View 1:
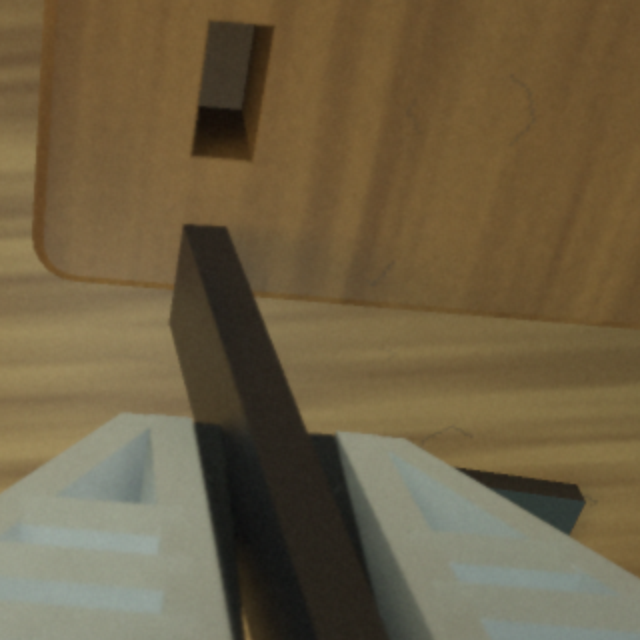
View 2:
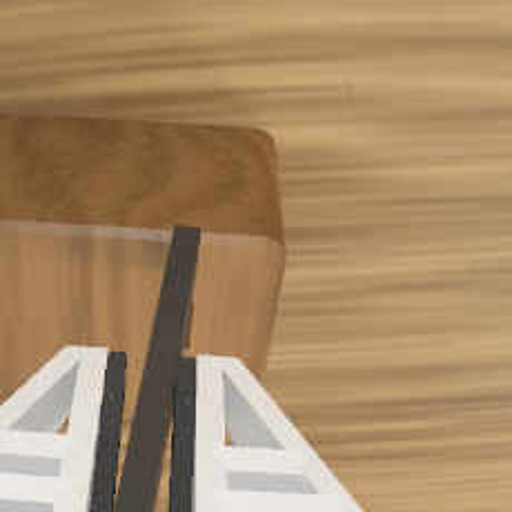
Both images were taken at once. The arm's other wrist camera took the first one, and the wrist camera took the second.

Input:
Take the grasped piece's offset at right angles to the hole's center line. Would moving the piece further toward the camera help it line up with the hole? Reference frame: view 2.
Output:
No
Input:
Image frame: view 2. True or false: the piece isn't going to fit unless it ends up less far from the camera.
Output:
False
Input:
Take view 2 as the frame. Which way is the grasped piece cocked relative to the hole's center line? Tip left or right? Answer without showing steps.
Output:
right
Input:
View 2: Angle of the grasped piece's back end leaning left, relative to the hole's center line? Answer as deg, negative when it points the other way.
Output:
6
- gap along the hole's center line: 0.3 mm
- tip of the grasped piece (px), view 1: (196, 274)
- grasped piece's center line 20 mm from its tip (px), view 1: (242, 419)
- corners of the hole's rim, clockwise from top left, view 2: (159, 299), (193, 302), (188, 350), (156, 348)
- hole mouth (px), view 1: (232, 93)
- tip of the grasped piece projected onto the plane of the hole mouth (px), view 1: (196, 272)
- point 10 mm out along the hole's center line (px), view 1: (242, 145)
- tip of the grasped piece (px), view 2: (185, 250)
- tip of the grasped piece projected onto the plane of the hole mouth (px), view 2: (185, 249)
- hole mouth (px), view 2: (174, 326)
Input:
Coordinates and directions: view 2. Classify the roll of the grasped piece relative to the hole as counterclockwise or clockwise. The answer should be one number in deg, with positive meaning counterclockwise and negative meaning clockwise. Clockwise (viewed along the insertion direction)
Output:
-1
